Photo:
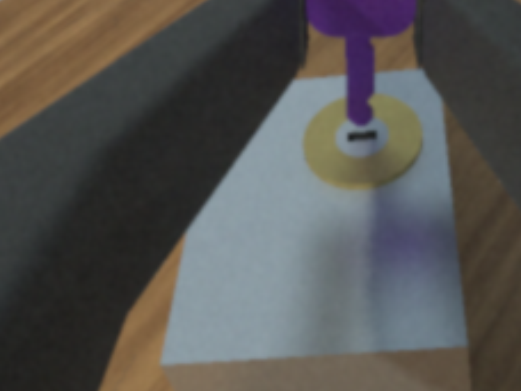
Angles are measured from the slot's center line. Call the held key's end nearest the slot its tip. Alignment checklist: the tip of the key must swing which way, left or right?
right

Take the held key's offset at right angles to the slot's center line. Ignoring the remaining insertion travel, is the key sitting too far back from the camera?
Yes.

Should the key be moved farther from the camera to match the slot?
No

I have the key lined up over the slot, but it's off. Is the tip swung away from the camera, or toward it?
Away from the camera.
